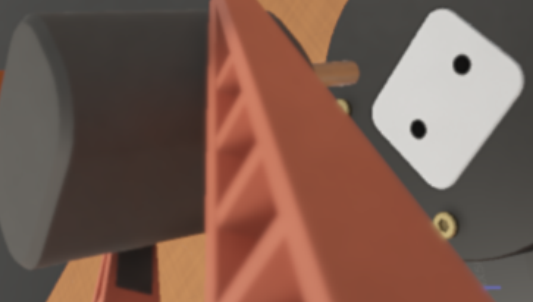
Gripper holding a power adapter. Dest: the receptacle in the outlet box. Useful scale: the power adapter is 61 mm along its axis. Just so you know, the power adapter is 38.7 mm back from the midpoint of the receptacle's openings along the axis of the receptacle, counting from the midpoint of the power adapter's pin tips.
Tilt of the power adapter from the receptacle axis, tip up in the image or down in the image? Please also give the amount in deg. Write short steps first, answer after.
Tip at (331, 109)
50 mm back along its center line: (89, 137)
If it were straight, that would be at (97, 114)
The difference has a component of 23.7 px down in the image
At about 6.52 px/mm, that's 23.7 / 6.52 = 3.6 mm
Its back end leans asin(3.6 / 50) = 4° that way, so its tip points up in the image
Final answer: 4° up
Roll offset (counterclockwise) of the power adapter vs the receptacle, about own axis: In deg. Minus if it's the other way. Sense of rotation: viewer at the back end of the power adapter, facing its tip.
-3
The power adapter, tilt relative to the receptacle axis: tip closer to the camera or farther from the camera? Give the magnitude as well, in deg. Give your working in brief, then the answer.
If it were straight, the power adapter would be seen about 44° from end-on
It's seen about 48° from end-on
Its back end leans 48 - 44 = 4° farther from the camera, so its tip points closer to the camera
Final answer: 4° closer
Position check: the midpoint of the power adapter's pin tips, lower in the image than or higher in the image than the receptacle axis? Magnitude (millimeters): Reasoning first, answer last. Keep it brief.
Tip at (331, 109), receptacle at (439, 97)
Gap along the axis ≈ 38.7 mm
Pushed straight in, it lands at (455, 107)
Its miss has a component of 9.5 px down in the image
Scale that way ≈ 4.46 px/mm
Offset = 9.5 / 4.46 = 2.1 mm
Final answer: 2.1 mm lower
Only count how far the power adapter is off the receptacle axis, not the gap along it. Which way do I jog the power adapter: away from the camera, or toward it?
away
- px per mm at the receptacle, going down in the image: 4.4
